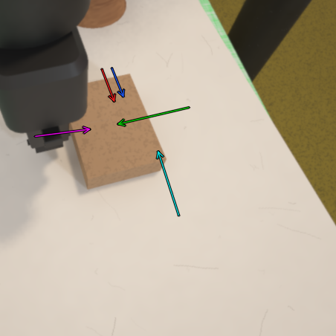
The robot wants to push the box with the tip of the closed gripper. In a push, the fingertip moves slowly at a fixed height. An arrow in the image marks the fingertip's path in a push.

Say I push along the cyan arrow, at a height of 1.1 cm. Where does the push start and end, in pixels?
From (178, 215) to (158, 151)

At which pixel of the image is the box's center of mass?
(109, 129)

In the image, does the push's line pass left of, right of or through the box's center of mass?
Right of it

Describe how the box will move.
It slides, and turns counterclockwise by about 10° (seen from above).
